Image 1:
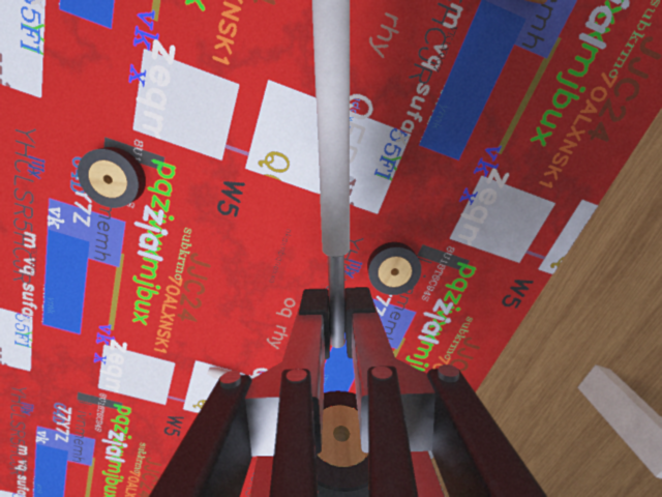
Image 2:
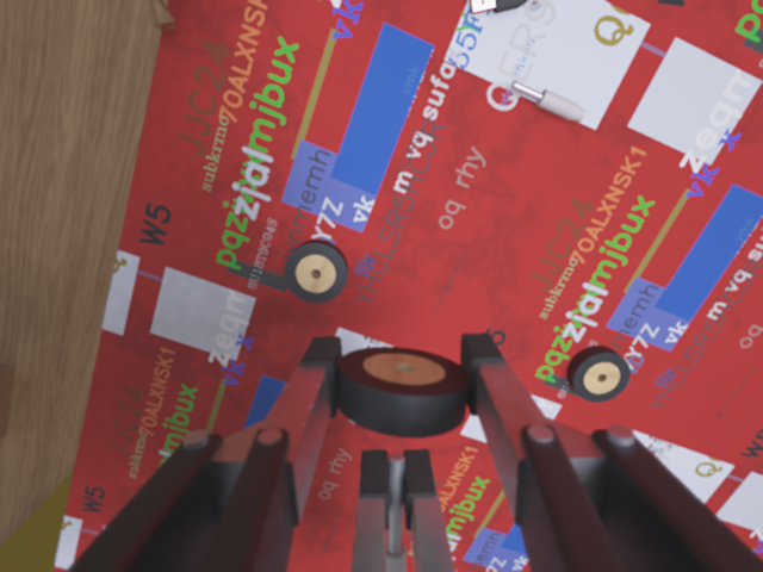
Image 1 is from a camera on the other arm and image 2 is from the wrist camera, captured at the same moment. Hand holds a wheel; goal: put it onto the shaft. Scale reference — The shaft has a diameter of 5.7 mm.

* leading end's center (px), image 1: x=341, y=433
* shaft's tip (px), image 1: x=337, y=343
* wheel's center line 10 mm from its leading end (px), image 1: x=339, y=448
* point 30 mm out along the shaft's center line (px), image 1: x=338, y=398
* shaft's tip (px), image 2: x=396, y=456
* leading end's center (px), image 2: x=399, y=405
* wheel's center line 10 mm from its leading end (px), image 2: x=403, y=373
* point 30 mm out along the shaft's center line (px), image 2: x=398, y=379
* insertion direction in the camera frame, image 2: [-0.01, 0.97, 0.23]
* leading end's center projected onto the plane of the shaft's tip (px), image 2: x=397, y=489
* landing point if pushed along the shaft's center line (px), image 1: x=340, y=377
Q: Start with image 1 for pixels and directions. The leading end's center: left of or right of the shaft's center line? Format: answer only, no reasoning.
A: right
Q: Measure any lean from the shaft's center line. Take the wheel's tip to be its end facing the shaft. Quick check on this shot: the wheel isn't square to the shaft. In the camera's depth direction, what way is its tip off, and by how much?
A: Toward the camera, 4°
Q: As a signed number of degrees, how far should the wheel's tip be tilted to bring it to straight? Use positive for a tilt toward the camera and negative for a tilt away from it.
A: -4°
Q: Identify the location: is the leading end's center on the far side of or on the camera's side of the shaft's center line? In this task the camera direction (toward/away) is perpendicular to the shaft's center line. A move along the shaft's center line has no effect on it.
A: camera's side
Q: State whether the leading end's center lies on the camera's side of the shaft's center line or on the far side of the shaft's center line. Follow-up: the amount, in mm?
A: 16 mm to the camera's side
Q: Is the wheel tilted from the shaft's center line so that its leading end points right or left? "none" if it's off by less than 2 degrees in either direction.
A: right
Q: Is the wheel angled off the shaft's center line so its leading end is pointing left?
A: no
